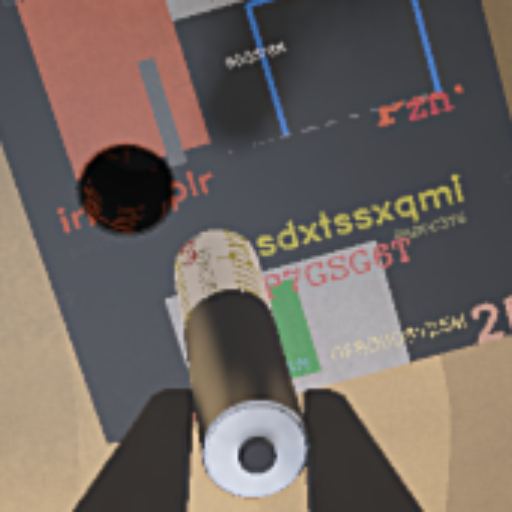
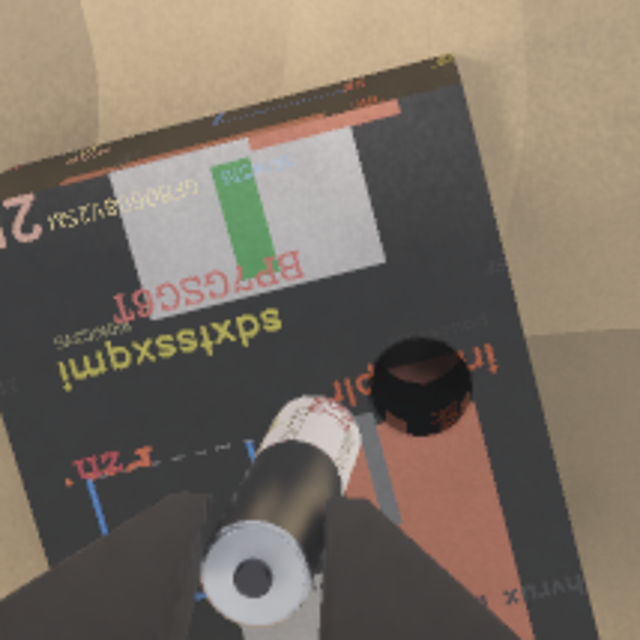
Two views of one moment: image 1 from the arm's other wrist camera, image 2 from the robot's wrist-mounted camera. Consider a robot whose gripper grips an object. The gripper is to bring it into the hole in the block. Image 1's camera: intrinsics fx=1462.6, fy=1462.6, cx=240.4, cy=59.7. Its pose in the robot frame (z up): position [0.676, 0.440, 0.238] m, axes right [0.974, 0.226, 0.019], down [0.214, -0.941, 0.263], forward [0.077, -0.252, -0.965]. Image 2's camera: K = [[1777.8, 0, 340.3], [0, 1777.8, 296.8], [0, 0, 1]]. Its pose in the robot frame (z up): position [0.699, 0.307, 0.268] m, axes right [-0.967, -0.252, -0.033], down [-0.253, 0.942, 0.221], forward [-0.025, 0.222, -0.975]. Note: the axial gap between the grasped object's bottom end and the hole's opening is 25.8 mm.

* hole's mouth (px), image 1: (126, 190)
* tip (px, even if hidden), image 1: (216, 267)
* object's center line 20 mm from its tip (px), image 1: (231, 339)
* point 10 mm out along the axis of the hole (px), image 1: (122, 215)
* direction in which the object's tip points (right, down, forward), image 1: [-0.10, -0.26, 0.96]
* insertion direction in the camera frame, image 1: [-0.02, -0.26, 0.96]
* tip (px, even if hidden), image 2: (316, 438)
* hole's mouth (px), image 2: (421, 388)
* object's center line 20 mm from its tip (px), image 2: (291, 492)
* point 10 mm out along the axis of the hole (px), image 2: (422, 410)
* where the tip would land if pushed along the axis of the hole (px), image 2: (325, 379)
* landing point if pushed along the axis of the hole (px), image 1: (215, 194)

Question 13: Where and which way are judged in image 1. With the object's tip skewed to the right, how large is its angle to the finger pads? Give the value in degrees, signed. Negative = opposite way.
-6

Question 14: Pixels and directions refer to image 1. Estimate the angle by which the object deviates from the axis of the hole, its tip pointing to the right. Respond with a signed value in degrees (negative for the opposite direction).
-5

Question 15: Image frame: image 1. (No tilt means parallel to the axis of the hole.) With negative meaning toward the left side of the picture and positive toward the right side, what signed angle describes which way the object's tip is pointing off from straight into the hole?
-5°
